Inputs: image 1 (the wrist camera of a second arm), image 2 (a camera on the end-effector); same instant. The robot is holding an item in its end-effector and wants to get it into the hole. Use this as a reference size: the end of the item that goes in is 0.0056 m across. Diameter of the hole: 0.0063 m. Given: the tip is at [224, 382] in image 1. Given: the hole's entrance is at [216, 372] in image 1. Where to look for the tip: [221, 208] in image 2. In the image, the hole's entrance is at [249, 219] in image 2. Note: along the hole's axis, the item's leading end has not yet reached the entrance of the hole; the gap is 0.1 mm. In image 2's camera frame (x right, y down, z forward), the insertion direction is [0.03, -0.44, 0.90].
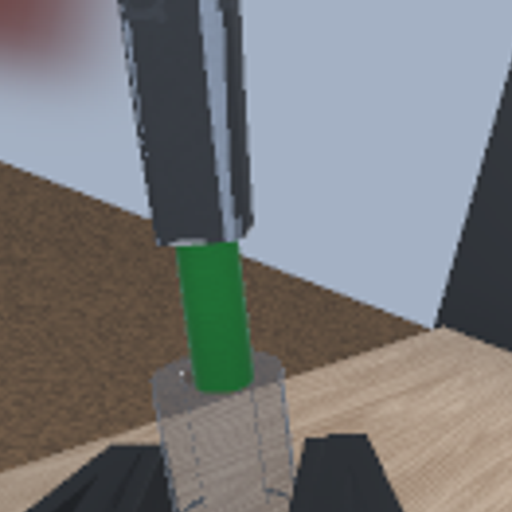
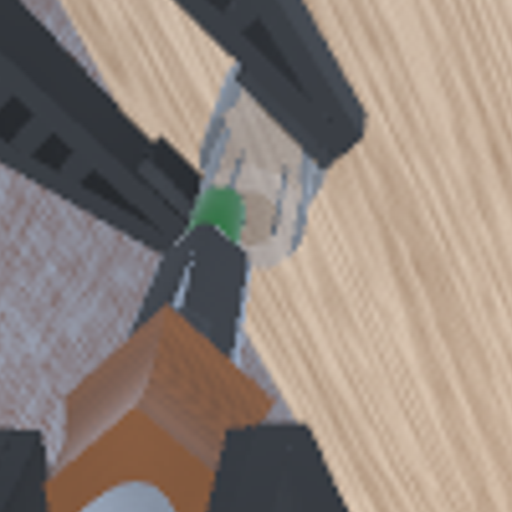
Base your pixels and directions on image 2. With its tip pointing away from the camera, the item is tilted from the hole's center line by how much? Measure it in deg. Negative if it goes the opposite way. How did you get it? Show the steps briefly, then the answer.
Tip at [221, 208]
50 mm back along its center line: [148, 473]
If it were straight, that would be at [148, 473]
The difference has a component of 0.0 px further from the camera
At about 10.33 px/mm, that's 0.0 / 10.33 = 0.0 mm
Its tail end leans asin(0.0 / 50) = 0° that way
=> 0
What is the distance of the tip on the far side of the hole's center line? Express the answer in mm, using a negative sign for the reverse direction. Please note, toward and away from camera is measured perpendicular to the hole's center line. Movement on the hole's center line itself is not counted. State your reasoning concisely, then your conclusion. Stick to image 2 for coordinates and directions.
Image 2: tip at [221, 208], hole at [249, 219]
Image 1: tip at [224, 382], hole at [216, 372]
Let g be the gap along the axis, d the offset away from image 2's camera, and s the offset to the right in image 2
s ≈ -3.3 mm
In image 2 it looks -0.4 mm out along the axis: 0.43 g + 0.9 d + 0.02 s = -0.4
In image 1 it looks -1.0 mm out along the axis: 0.94 g + 0.11 d + 0.32 s = -1.0
Solving: g = 0.1 mm, d = -0.4 mm
=> -0.4
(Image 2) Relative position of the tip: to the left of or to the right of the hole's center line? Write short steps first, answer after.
Tip at [221, 208], hole at [249, 219]
Gap along the axis ≈ 0.1 mm
Pushed straight in, it lands at [221, 208]
Its miss has a component of 30.4 px to the left
Scale that way ≈ 9.23 px/mm
Offset = 30.4 / 9.23 = 3.3 mm
=> left
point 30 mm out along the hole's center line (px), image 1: [177, 44]
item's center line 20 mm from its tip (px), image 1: [197, 161]
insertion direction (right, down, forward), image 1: [0.06, 0.95, 0.32]
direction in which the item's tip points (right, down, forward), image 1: [0.06, 0.95, 0.32]
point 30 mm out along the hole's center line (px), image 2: [217, 358]
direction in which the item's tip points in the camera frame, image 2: [0.03, -0.44, 0.90]
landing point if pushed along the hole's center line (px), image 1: [224, 383]
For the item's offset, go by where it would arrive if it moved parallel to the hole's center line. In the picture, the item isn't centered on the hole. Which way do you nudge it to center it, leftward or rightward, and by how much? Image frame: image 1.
Leftward, 0.6 mm
